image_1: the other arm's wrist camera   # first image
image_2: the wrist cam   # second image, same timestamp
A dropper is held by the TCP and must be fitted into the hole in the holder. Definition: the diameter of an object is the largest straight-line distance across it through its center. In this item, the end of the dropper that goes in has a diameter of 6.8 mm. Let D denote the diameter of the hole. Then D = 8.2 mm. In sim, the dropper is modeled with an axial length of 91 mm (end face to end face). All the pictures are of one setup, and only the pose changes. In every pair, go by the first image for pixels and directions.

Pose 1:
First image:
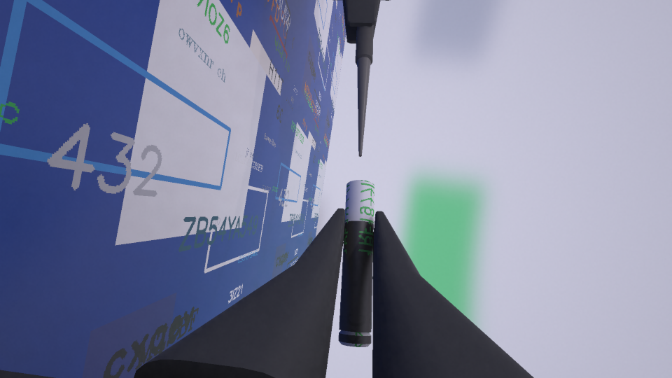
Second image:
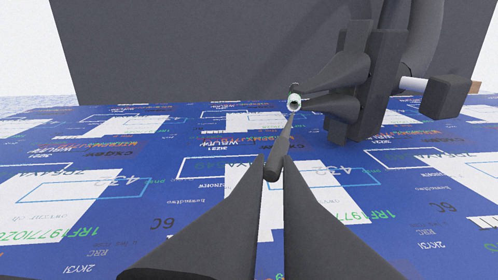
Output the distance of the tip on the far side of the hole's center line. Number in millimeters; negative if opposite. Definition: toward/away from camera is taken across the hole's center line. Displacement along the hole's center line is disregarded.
-0.1
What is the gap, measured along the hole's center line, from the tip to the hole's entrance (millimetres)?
13.2

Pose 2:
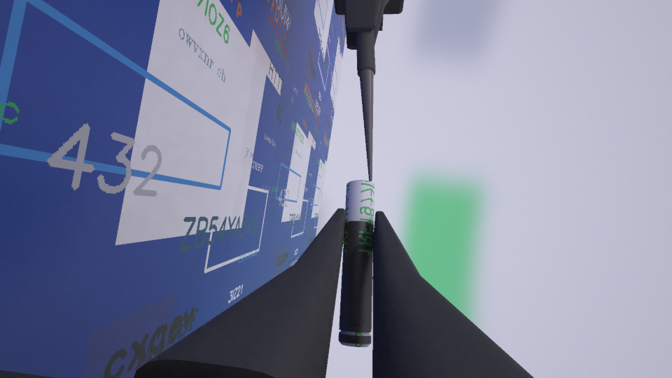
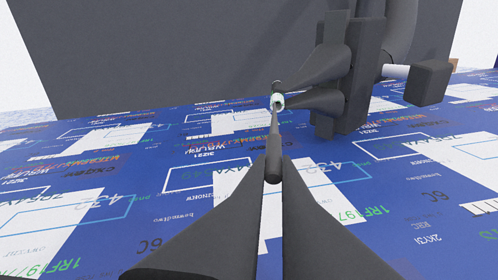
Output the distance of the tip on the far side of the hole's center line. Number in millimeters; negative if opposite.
2.0
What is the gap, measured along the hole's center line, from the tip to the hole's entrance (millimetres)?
2.6

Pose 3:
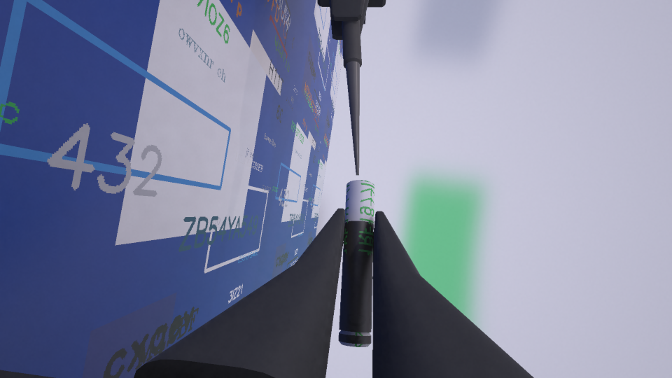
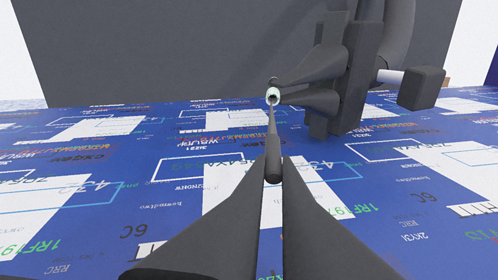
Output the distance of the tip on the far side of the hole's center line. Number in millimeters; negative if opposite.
0.9
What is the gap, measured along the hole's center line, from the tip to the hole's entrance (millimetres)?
4.7

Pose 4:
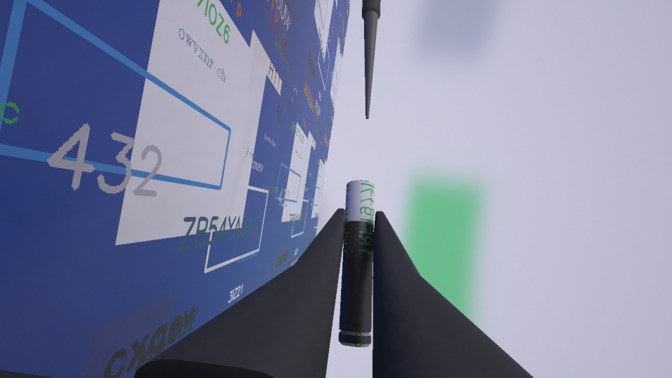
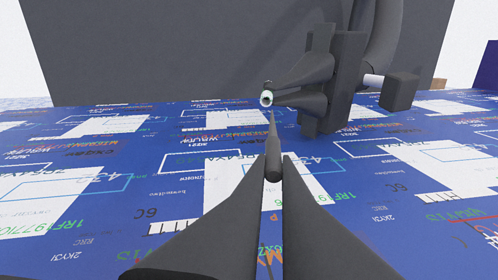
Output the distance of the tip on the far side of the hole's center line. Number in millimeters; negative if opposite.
-6.1
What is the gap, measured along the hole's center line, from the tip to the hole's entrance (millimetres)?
27.9

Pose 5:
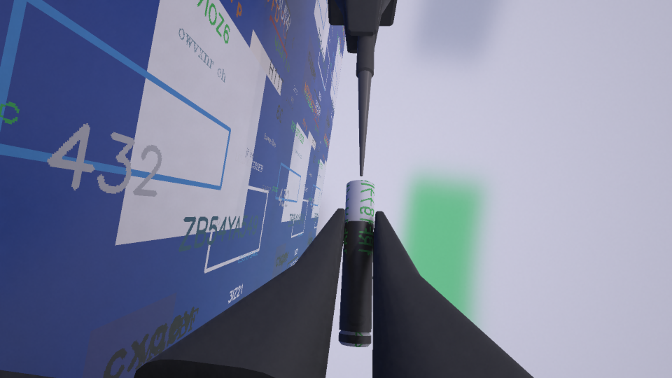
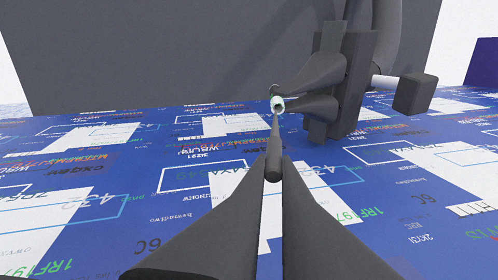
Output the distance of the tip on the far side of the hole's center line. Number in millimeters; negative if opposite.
2.0
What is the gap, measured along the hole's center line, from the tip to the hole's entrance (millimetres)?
4.9

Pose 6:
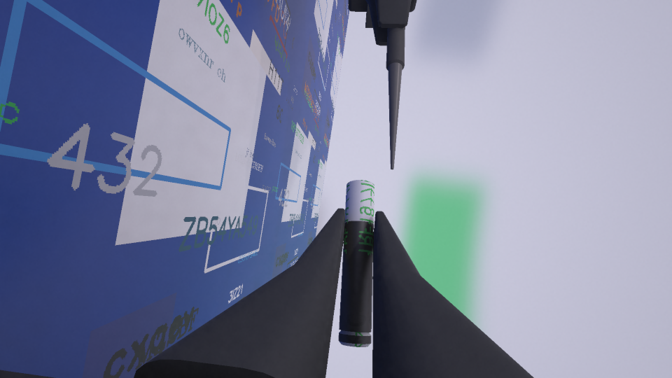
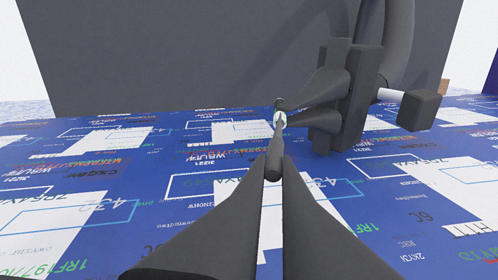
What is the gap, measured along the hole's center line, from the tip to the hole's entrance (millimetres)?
7.7
